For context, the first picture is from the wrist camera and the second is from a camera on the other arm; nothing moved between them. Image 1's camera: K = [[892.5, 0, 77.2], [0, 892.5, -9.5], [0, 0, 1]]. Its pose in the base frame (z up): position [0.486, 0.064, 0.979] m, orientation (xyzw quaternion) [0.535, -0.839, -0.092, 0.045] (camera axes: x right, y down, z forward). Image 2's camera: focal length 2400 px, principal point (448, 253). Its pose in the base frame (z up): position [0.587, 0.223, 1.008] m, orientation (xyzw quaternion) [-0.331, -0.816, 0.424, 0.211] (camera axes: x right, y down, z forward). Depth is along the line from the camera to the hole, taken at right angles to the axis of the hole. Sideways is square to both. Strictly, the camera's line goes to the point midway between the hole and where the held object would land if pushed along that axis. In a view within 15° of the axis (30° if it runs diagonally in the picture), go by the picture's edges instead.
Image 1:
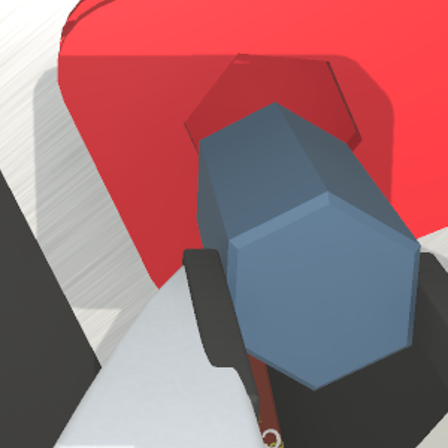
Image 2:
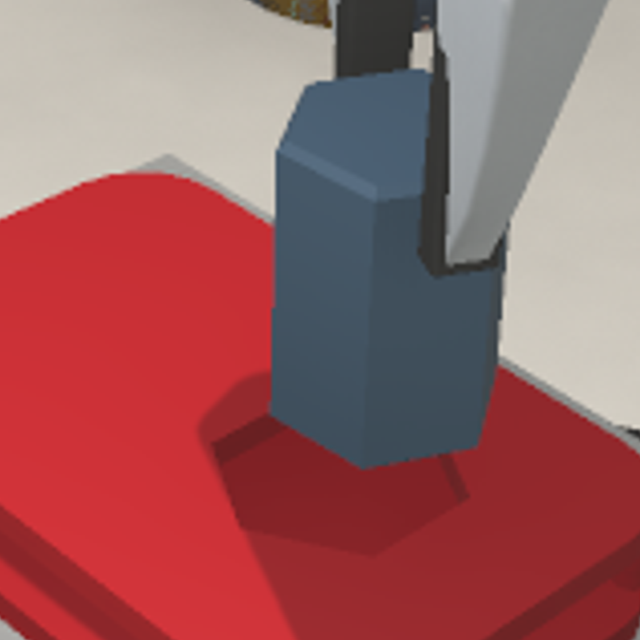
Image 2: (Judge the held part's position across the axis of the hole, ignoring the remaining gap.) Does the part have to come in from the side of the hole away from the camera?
No
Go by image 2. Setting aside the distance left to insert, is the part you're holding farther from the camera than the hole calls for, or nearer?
Nearer
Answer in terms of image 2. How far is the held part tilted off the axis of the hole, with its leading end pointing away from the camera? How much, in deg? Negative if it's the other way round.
1
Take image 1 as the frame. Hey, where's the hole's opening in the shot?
(273, 131)
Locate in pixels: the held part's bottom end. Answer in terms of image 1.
(269, 178)
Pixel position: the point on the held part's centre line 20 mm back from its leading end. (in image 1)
(292, 230)
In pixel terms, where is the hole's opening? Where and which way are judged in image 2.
(339, 470)
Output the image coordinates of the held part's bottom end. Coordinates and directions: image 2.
(384, 401)
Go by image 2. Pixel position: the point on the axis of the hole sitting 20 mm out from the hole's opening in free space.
(346, 340)
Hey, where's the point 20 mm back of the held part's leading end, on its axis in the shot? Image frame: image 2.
(392, 267)
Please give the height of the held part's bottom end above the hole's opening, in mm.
11.8
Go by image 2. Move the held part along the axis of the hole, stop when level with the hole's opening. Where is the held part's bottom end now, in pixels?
(379, 477)
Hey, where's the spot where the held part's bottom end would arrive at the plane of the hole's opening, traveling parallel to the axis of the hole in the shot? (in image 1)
(257, 153)
